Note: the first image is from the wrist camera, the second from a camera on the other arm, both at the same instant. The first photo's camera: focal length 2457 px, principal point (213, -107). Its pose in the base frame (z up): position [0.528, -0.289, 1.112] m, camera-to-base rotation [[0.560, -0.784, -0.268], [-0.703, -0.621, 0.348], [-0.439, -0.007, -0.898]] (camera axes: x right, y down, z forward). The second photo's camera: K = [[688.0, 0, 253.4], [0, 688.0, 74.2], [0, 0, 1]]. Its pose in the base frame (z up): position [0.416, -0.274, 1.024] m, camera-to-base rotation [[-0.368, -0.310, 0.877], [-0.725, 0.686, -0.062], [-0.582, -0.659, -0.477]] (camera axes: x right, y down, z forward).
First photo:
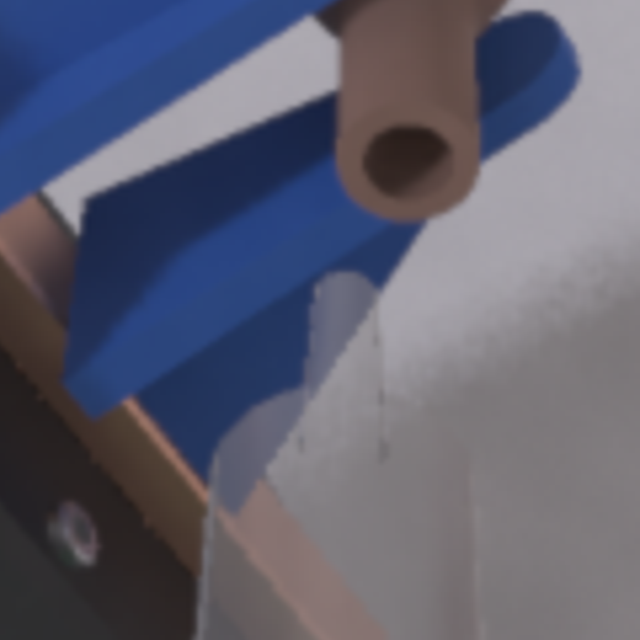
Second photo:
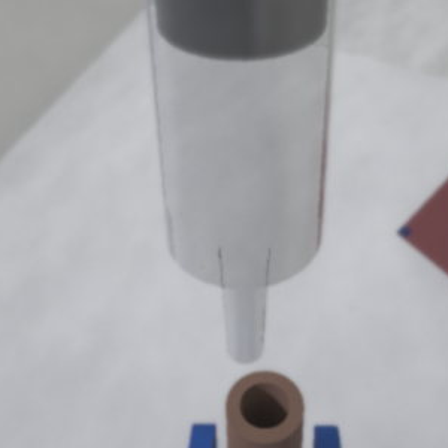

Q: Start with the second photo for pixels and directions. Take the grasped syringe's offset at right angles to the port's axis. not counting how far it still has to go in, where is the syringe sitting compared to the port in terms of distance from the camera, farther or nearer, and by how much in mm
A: nearer, 3.4 mm
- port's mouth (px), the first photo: (408, 162)
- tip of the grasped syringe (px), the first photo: (346, 297)
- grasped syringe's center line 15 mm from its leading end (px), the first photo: (342, 460)
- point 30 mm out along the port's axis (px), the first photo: (414, 462)
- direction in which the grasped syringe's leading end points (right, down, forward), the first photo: [0.06, -0.48, 0.88]
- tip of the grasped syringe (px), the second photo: (245, 348)
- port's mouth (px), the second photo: (264, 405)
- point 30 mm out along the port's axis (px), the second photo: (265, 220)
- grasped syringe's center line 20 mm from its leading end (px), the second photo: (243, 206)
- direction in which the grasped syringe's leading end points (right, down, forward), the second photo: [0.00, 0.86, 0.51]
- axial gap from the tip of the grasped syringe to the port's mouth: 14.9 mm
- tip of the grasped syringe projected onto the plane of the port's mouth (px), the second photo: (246, 431)
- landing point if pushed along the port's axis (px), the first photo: (348, 161)
